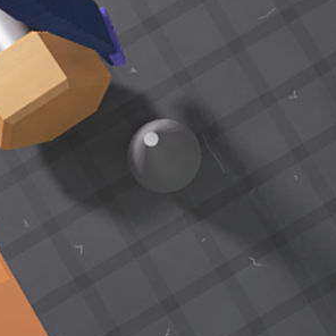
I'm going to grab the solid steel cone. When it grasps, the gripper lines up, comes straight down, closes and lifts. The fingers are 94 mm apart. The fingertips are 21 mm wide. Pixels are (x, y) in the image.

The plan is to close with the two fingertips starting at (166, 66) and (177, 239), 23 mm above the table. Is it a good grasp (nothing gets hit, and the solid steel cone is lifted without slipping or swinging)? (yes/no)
yes
